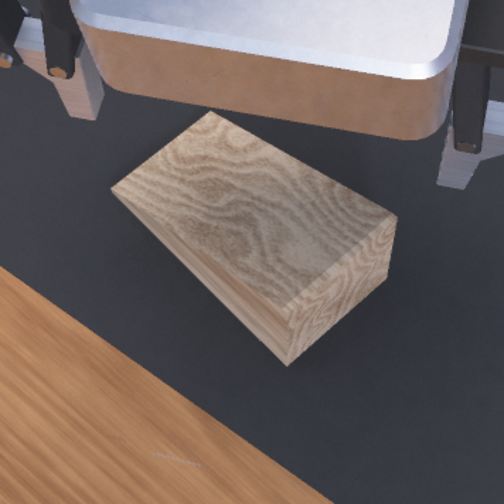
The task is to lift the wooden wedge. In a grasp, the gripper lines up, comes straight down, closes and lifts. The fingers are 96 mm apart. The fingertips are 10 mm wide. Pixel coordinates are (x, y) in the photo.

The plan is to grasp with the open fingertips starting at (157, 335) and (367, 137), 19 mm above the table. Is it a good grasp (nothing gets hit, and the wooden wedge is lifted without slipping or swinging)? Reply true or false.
true
